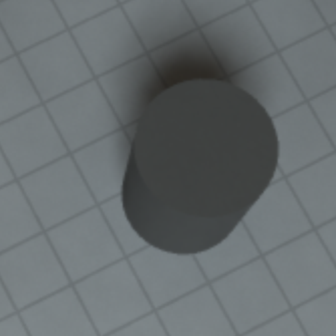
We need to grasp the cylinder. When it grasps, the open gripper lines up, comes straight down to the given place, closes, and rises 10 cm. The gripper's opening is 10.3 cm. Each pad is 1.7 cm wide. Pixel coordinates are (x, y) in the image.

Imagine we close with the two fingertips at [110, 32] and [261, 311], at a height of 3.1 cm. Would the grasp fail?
No
